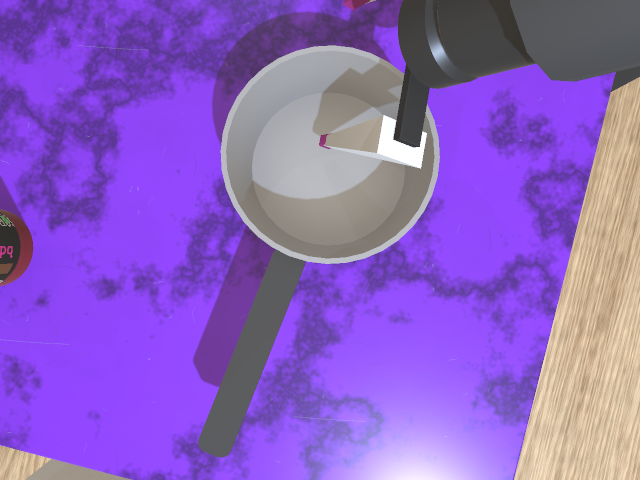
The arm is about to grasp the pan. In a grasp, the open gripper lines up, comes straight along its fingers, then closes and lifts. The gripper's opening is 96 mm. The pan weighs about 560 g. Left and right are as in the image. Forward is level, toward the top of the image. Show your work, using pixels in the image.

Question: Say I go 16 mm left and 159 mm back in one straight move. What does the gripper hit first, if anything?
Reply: Path of the gripper's tip: (336, 72) to (314, 289)
Height above the table: 19 mm to 19 mm
After 49 mm, a finger hits the pan at (366, 52).
Answer: The pan
